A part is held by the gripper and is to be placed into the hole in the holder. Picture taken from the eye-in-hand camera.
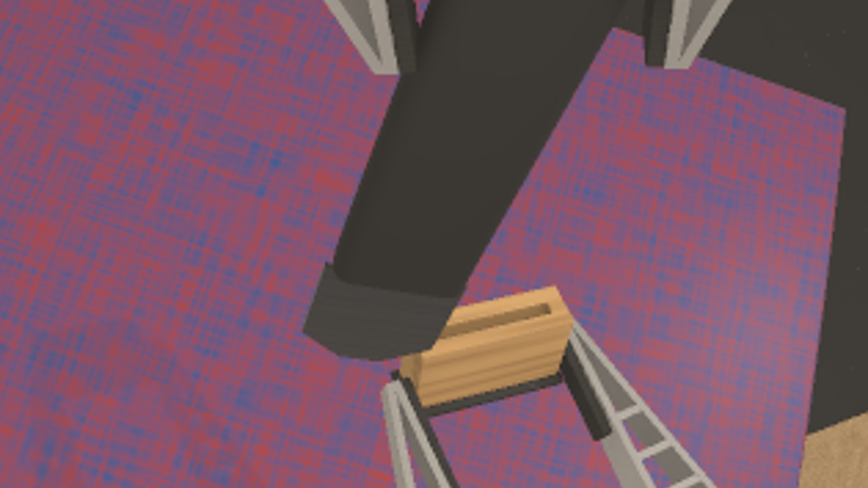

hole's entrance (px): [491, 320]
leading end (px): [358, 357]
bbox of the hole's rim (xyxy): [429, 301, 552, 340]
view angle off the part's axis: 29°
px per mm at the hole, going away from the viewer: 3.7
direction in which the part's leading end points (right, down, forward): [-0.36, 0.63, 0.69]
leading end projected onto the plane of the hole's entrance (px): [357, 374]
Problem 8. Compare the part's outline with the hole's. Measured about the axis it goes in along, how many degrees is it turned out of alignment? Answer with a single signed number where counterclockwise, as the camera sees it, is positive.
-18 degrees
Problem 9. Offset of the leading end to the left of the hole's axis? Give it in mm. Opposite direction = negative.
+25.4
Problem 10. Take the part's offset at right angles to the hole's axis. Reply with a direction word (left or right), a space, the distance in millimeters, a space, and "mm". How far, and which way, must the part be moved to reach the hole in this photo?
right 25.4 mm
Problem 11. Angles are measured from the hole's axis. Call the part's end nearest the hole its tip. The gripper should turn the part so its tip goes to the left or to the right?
So the tip goes to the right.
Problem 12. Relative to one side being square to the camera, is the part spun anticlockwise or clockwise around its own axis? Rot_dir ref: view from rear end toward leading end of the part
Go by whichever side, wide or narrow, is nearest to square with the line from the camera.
anticlockwise
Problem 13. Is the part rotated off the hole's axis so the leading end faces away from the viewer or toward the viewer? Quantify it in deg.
away, 6°
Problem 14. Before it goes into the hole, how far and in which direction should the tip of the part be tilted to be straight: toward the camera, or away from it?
6° toward the camera
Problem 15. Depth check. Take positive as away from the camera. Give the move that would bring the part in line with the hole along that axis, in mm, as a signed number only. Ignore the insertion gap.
+19.4
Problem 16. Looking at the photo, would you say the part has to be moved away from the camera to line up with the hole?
Yes
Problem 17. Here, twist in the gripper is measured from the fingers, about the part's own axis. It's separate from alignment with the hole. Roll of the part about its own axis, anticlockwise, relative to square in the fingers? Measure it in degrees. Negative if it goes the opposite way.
+2
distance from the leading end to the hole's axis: 32.0 mm
